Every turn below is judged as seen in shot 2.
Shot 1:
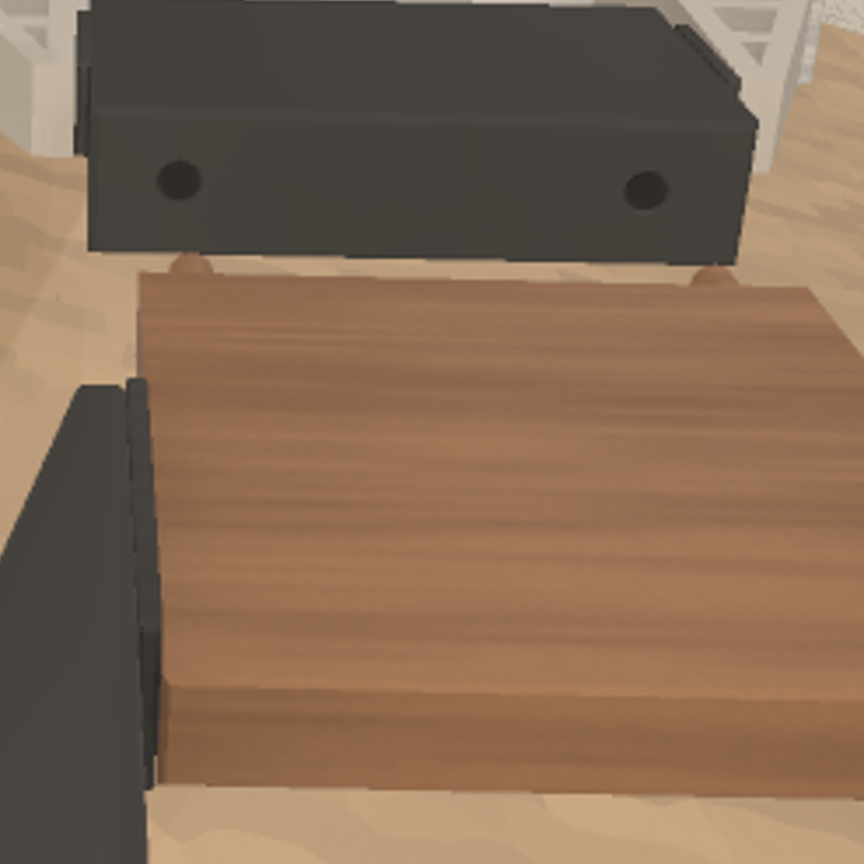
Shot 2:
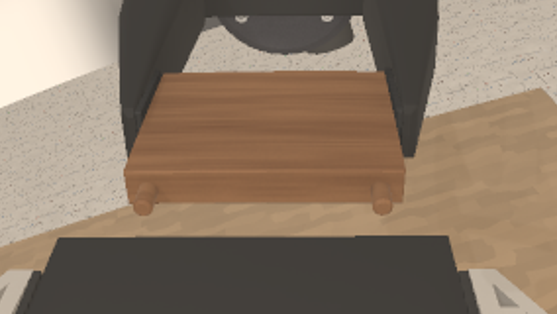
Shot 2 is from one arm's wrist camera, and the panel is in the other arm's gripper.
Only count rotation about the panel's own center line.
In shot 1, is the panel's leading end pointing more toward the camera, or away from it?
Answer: Away
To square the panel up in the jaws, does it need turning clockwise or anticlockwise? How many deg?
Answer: 0.0 degrees
